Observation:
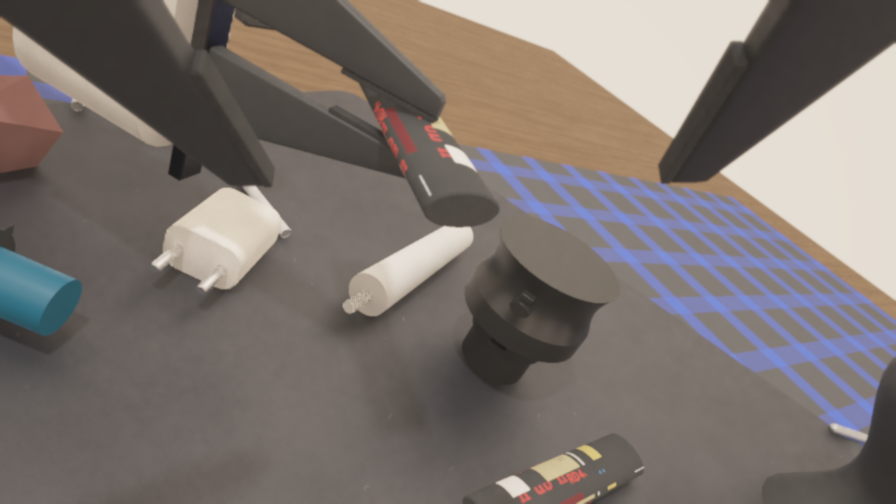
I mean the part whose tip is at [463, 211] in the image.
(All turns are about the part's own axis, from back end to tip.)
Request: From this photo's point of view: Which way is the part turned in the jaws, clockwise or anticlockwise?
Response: anticlockwise
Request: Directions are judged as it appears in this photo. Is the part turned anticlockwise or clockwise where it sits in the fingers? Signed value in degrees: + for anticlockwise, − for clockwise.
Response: +8
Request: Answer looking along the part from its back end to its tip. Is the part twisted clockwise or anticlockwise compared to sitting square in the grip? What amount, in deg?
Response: 8° clockwise
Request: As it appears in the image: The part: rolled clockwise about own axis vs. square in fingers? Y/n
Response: no
